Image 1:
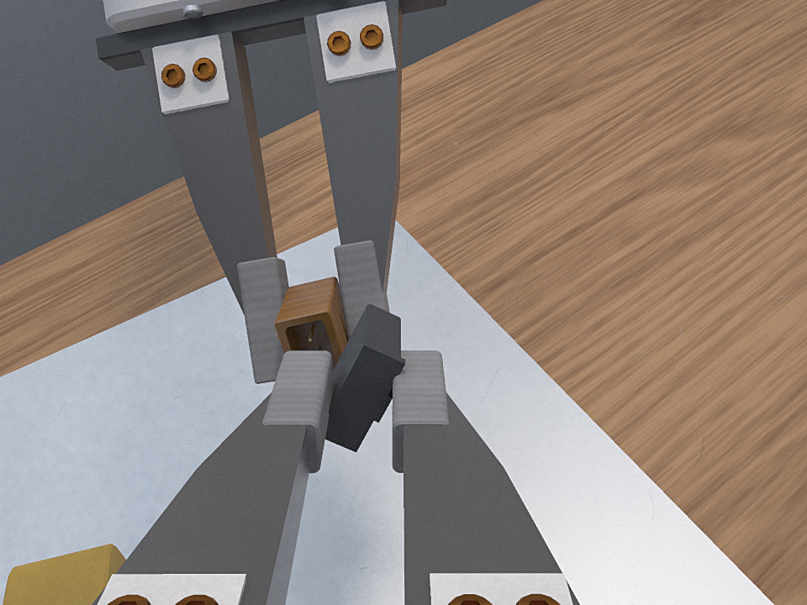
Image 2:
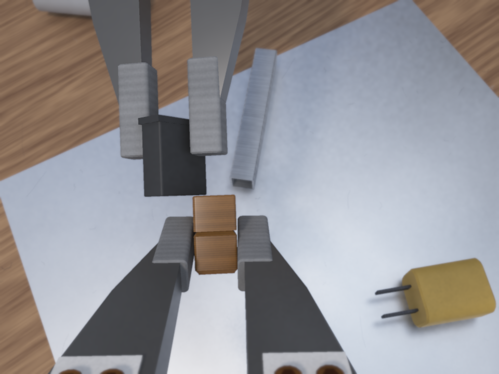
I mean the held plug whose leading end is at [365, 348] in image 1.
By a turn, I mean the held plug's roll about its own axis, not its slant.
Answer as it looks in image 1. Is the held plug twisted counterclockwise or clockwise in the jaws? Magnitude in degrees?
27° clockwise
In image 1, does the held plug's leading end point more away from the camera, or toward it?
Away
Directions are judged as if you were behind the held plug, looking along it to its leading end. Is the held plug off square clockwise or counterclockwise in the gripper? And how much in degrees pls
27° clockwise
